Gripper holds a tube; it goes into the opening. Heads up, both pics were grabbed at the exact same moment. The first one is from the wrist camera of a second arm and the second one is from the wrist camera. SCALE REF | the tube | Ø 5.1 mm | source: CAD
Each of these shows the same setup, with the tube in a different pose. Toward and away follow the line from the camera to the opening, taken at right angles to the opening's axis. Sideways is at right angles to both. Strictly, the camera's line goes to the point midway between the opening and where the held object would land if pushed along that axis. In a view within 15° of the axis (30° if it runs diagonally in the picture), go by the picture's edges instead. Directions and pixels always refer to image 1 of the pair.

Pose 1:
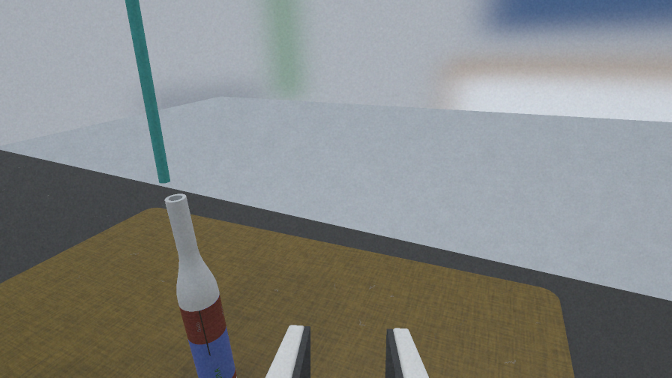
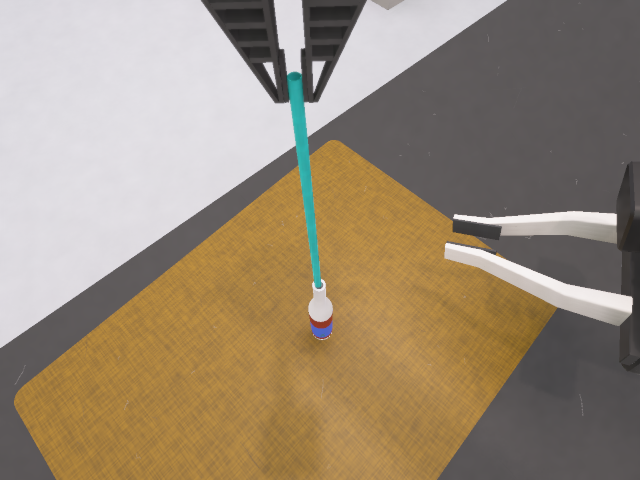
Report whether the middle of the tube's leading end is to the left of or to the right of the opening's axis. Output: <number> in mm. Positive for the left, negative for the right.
2.9
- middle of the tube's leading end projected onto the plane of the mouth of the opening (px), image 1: [168, 198]
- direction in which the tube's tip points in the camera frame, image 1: [-0.01, 0.93, 0.37]

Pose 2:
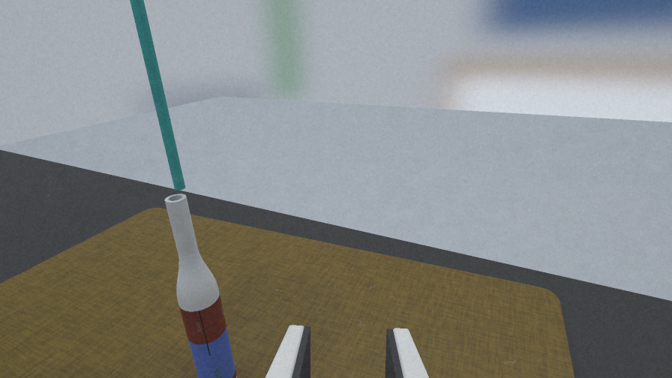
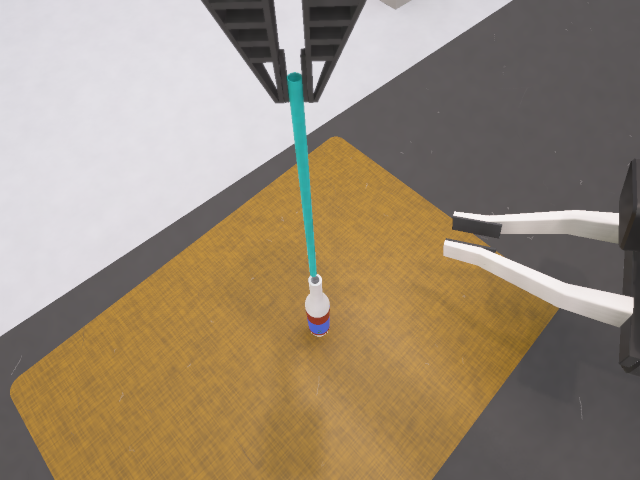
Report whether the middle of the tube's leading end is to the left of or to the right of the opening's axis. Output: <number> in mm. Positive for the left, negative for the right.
-3.1
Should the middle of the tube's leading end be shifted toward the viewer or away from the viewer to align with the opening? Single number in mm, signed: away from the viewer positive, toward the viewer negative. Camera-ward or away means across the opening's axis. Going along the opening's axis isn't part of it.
-0.9
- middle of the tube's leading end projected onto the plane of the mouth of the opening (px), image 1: [181, 196]
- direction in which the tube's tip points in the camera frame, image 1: [0.04, 0.92, 0.40]

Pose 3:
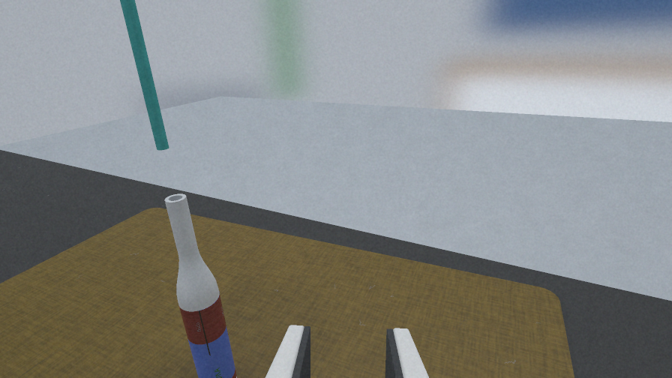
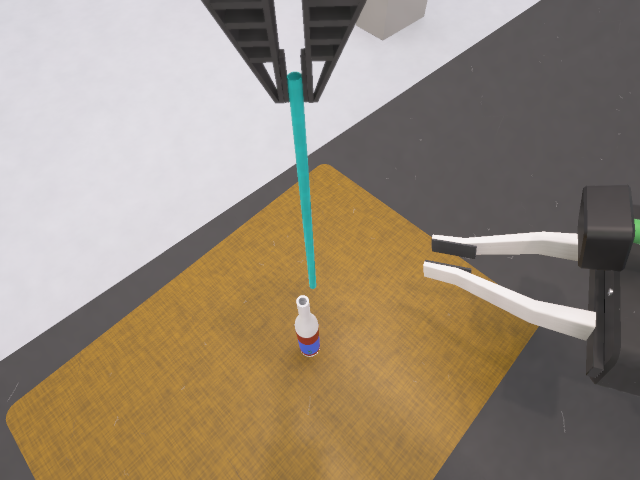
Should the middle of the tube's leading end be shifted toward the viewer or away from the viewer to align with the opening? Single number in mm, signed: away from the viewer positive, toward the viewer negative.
9.2
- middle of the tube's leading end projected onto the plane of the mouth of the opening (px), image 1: [176, 205]
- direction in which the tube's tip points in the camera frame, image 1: [0.04, 0.92, 0.40]
